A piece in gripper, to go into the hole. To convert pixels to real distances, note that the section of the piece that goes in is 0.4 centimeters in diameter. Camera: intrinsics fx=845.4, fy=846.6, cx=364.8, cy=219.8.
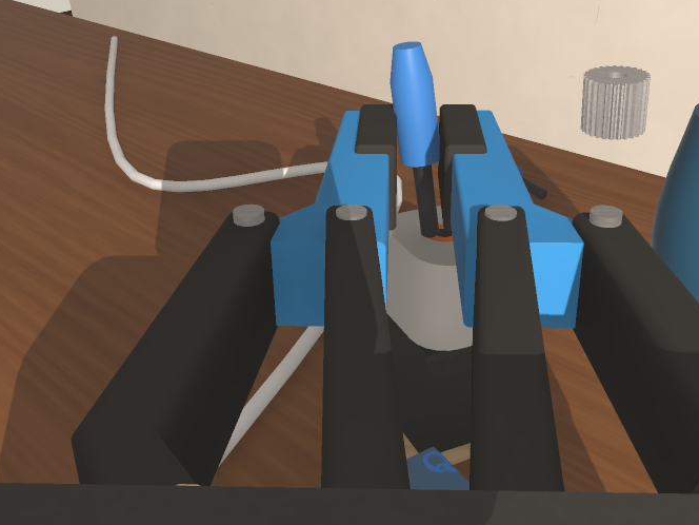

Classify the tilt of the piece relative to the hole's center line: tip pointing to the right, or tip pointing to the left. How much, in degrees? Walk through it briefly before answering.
Tip at (430, 234)
30 mm back along its center line: (414, 104)
If it were straight, that would be at (435, 102)
The difference has a component of 21.3 px to the left
At about 4.94 px/mm, that's 21.3 / 4.94 = 4.3 mm
Its back end leans asin(4.3 / 30) = 8° that way, so its tip points to the right
Final answer: 8 deg right

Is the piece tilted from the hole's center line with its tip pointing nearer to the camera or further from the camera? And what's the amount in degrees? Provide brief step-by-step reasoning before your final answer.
Tip at (430, 234)
30 mm back along its center line: (414, 104)
If it were straight, that would be at (435, 102)
The difference has a component of 1.0 px nearer to the camera
At about 1.5 px/mm, that's 1.0 / 1.5 = 0.7 mm
Its back end leans asin(0.7 / 30) = 1° that way, so its tip points further from the camera
Final answer: 1 deg further

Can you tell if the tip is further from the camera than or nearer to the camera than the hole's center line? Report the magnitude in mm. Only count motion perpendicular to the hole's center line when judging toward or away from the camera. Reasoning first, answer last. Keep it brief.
Tip at (430, 234), hole at (444, 232)
Gap along the axis ≈ 0.4 mm
Pushed straight in, it lands at (430, 236)
Its miss has a component of 4.1 px nearer to the camera
Scale that way ≈ 2.02 px/mm
Offset = 4.1 / 2.02 = 2.0 mm
Final answer: 2.0 mm nearer

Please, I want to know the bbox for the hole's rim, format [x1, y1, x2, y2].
[434, 228, 453, 237]

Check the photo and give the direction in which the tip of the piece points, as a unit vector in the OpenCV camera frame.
[0.14, 0.89, 0.43]
